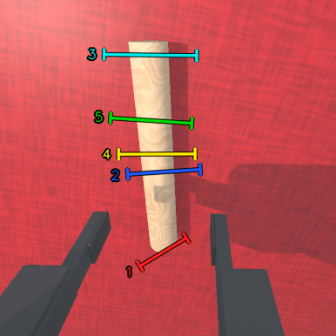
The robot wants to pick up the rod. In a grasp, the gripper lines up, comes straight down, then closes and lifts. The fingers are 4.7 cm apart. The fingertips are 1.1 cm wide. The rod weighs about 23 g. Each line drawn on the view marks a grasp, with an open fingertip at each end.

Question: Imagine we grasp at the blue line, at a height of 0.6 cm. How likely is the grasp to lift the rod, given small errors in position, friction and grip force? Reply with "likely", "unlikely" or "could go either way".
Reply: likely
